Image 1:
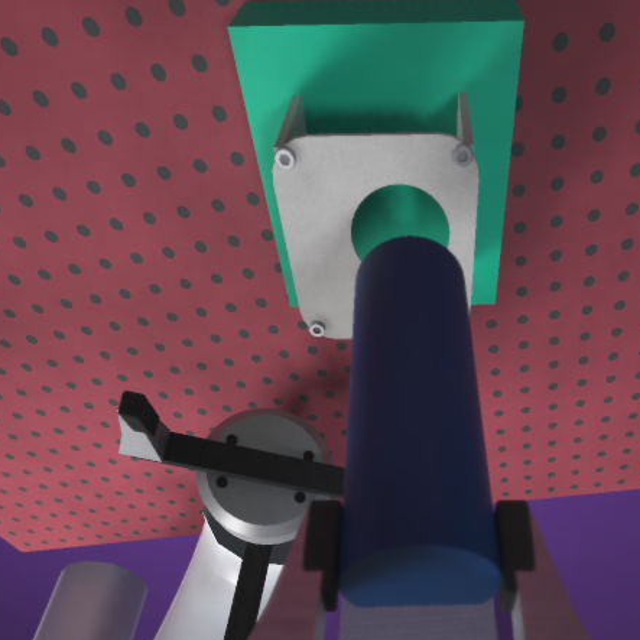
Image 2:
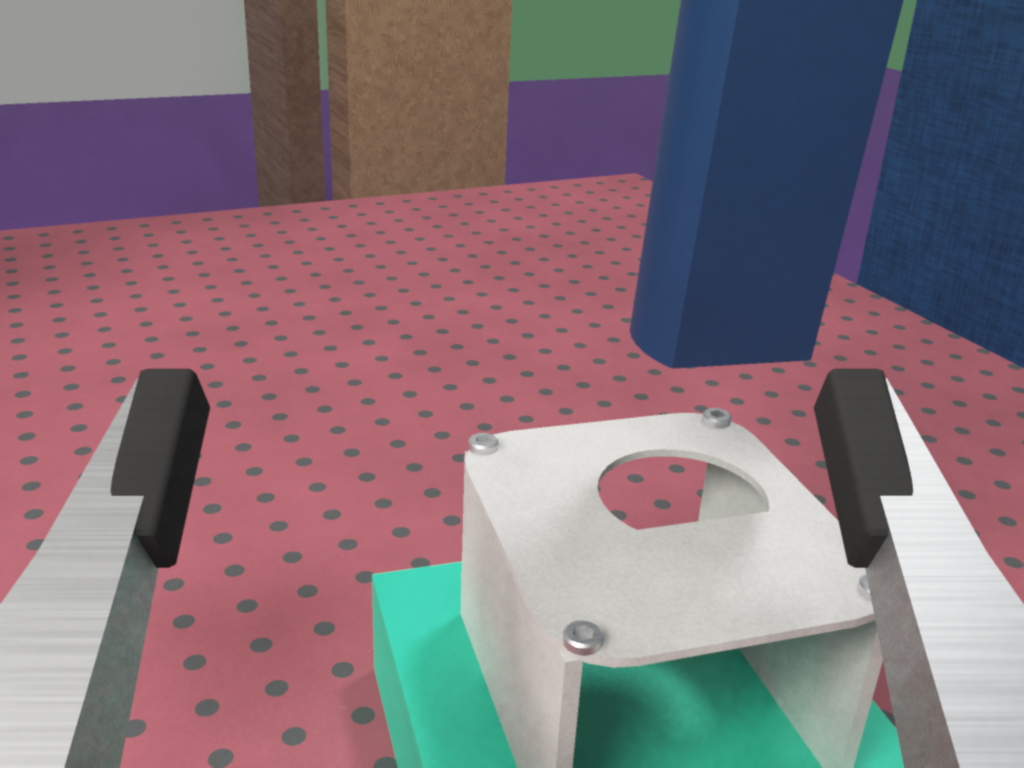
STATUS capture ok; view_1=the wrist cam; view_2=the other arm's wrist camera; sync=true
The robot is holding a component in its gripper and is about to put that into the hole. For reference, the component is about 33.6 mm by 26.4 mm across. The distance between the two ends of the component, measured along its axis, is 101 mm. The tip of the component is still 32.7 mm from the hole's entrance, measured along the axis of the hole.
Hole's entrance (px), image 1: (400, 236)
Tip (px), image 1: (410, 288)
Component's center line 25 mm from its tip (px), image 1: (412, 342)
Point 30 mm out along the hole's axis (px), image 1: (398, 286)
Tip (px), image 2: (719, 340)
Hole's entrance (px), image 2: (682, 493)
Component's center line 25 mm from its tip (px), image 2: (745, 211)
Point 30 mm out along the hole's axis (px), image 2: (702, 357)
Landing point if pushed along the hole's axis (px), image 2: (697, 488)
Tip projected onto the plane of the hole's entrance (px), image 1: (411, 233)
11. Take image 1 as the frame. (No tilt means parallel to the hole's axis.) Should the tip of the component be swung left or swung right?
It should be swung right.
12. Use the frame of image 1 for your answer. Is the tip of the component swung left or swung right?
It's swung left.
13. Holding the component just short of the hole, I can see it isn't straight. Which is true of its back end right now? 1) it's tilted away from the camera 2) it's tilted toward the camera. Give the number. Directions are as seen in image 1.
1
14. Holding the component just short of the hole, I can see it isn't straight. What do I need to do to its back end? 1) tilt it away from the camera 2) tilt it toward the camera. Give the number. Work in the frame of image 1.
2
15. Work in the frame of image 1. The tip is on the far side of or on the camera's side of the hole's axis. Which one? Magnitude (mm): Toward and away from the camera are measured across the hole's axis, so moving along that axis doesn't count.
1.2 mm to the camera's side
